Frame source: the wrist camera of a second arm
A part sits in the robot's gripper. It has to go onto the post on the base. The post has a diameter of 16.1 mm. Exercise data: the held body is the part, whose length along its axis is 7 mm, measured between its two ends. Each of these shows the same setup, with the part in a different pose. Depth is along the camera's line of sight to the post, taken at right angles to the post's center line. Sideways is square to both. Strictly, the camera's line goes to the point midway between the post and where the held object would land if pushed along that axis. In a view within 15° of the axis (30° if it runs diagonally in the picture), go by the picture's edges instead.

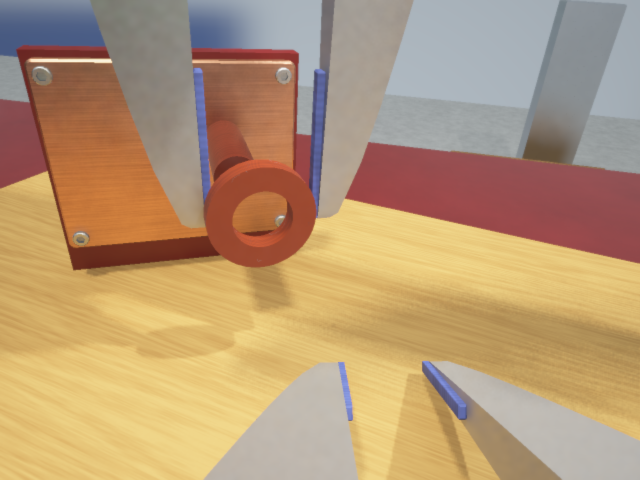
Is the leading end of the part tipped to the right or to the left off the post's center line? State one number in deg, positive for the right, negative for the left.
-2.7
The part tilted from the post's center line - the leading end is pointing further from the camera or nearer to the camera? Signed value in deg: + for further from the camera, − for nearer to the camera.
-0.7
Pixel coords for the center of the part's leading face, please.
[258, 210]
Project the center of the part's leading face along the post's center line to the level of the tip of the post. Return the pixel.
[244, 173]
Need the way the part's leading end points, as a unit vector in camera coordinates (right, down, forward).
[-0.32, -0.49, 0.81]
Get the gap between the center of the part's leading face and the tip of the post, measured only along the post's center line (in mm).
30

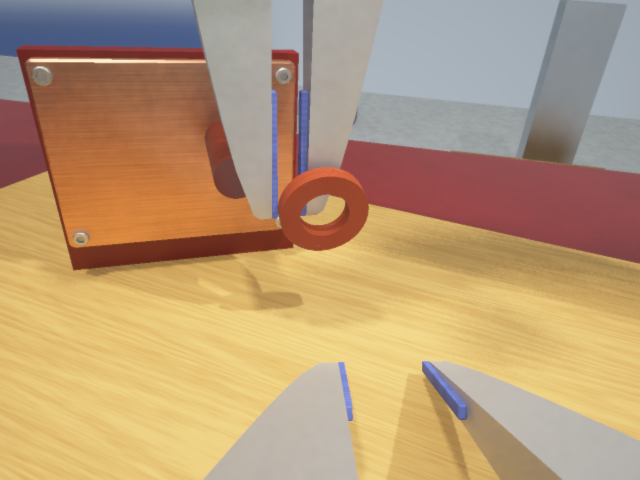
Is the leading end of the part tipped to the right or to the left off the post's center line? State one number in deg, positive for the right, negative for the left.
7.0
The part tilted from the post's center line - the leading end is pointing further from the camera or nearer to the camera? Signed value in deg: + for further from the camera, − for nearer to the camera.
-5.6
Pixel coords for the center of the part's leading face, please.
[321, 205]
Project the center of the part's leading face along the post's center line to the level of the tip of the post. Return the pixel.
[315, 196]
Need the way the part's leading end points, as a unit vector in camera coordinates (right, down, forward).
[-0.20, -0.62, 0.76]
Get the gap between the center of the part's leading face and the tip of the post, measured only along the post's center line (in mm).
7

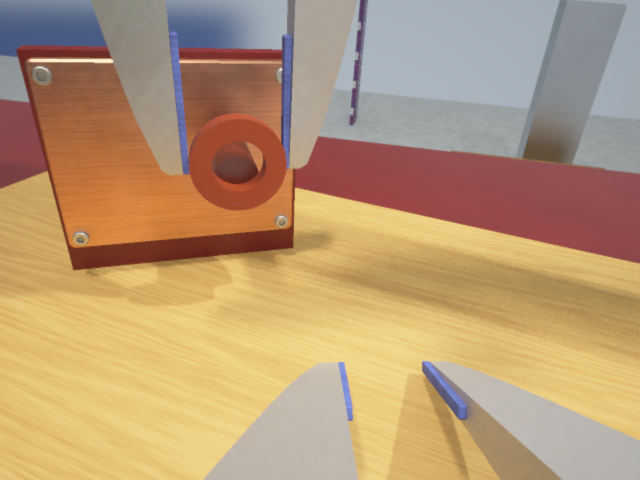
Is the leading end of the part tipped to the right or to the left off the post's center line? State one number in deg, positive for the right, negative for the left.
1.1
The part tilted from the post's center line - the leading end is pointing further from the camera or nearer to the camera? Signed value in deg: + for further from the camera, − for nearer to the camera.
0.3
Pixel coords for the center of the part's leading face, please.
[237, 160]
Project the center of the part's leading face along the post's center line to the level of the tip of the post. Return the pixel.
[237, 159]
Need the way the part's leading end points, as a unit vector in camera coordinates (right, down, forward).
[-0.26, -0.50, 0.83]
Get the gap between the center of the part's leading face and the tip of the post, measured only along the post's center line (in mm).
0

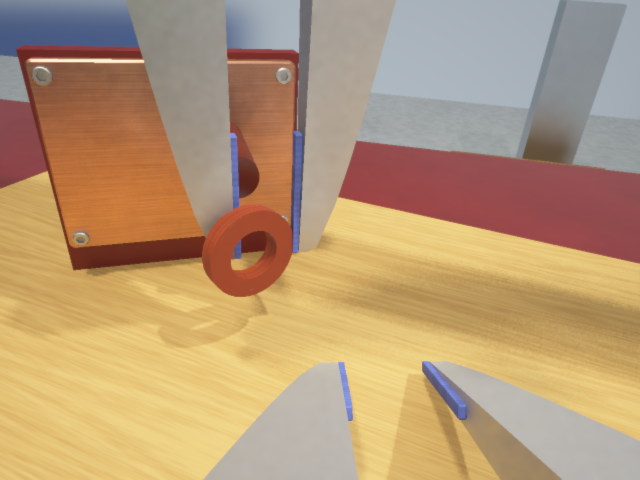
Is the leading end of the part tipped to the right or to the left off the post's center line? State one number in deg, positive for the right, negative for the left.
-21.4
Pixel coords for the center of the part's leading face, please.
[244, 247]
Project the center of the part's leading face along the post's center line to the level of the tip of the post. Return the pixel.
[239, 227]
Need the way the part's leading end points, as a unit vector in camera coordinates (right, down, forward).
[-0.61, -0.40, 0.68]
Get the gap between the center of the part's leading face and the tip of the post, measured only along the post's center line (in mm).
15
